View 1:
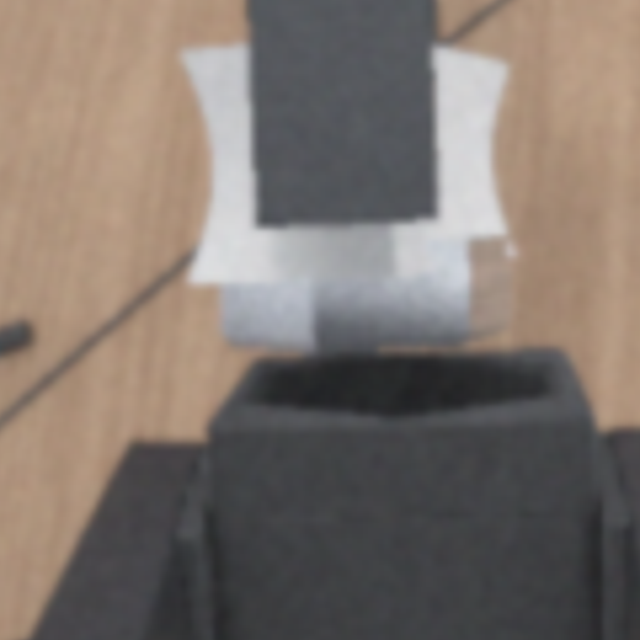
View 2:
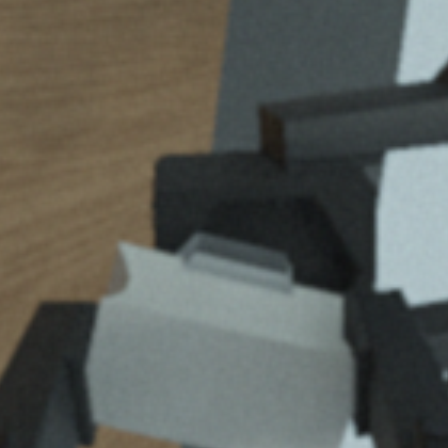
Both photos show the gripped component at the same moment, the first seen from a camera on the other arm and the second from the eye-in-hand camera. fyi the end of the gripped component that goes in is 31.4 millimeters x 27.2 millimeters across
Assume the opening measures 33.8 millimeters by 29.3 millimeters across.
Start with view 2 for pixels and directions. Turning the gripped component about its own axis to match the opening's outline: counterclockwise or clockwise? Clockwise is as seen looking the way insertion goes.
counterclockwise
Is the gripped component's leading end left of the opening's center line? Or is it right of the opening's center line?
left
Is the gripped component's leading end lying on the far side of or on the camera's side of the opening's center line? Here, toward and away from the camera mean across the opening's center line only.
far side
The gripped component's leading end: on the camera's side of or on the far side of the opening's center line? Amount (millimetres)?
2.7 mm to the far side
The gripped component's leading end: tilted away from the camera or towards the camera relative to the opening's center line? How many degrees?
0.4° towards
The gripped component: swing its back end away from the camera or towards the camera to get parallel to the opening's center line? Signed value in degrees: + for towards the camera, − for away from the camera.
0.4
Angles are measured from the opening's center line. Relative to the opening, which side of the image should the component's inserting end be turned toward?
Left
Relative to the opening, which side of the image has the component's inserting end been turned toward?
Right
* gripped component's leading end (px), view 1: (370, 339)
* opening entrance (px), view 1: (404, 382)
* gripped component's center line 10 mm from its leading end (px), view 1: (366, 245)
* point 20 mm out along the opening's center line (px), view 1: (398, 184)
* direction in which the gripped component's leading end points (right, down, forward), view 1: [0.04, 1.00, 0.05]
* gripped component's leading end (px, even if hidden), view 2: (223, 308)
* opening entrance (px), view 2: (268, 278)
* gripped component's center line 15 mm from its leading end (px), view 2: (222, 347)
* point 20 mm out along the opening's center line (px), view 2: (279, 326)
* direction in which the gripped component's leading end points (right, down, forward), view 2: [-0.11, -0.32, 0.94]
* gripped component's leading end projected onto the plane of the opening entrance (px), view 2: (222, 300)
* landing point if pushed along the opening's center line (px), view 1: (371, 369)
